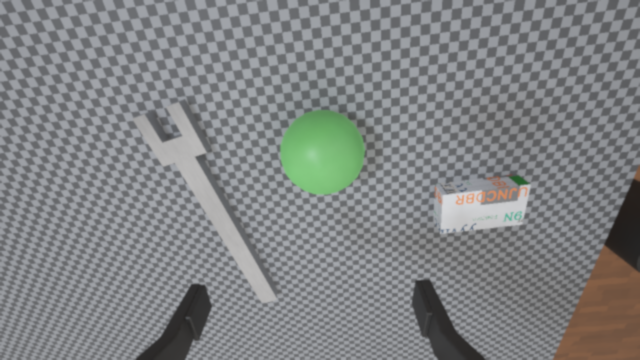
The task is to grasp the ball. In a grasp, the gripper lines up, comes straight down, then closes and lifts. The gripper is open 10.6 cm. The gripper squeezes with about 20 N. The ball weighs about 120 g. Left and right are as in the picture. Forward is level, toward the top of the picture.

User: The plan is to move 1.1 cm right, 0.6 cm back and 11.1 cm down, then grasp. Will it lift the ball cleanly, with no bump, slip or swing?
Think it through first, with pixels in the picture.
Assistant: Open fingertips: (266, 194) and (388, 191)
Their height above the table: 5.3 cm
Way in: clear.
The fingers overlap it by 1.1 cm from their tips.
They meet a corner or a slope.
That's too steep for friction to hold.
Answer: No
